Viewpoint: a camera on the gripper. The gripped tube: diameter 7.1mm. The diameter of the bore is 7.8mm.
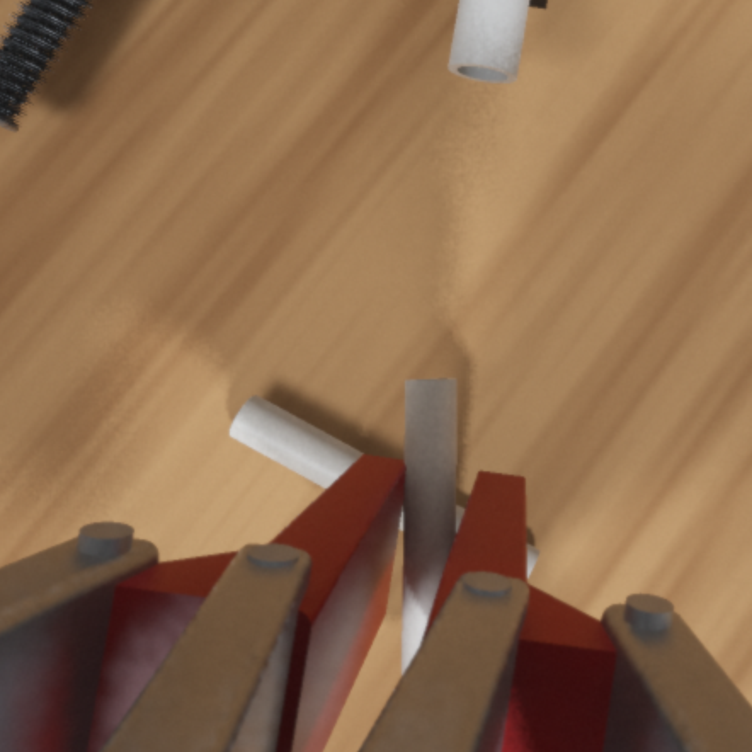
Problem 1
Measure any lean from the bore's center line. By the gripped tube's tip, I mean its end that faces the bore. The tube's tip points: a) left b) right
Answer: a

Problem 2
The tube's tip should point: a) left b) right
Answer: b
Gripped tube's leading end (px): (431,379)
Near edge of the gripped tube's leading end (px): (430,380)
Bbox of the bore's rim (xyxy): [456, 66, 508, 81]
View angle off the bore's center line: 76°
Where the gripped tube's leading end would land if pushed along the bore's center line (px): (481,70)
